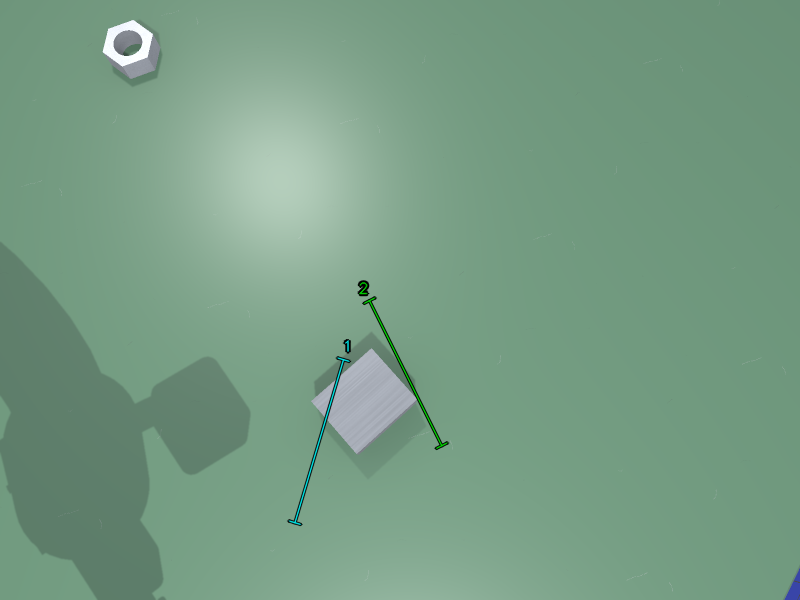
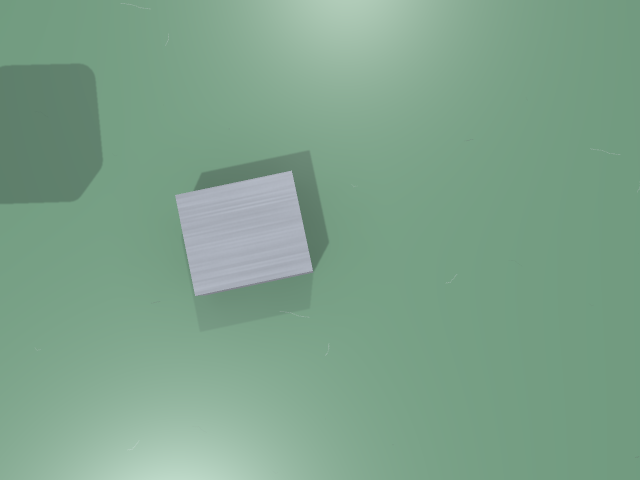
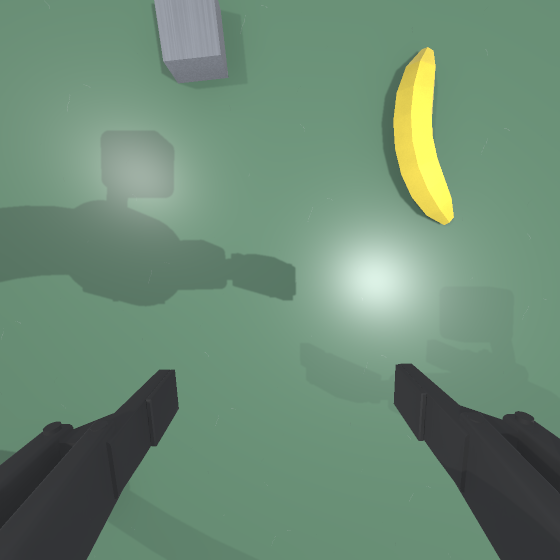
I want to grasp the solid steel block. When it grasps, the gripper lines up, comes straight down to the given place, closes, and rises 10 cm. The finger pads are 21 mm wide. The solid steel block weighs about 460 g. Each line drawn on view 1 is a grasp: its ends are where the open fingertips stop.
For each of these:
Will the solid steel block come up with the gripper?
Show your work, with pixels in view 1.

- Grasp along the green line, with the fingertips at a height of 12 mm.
Open fingertips: (369, 300) and (441, 445)
Way in: clear.
The fingers overlap it by 17 mm from their tips.
They meet a corner or a slope.
That's too steep for friction to hold.
Answer: No.
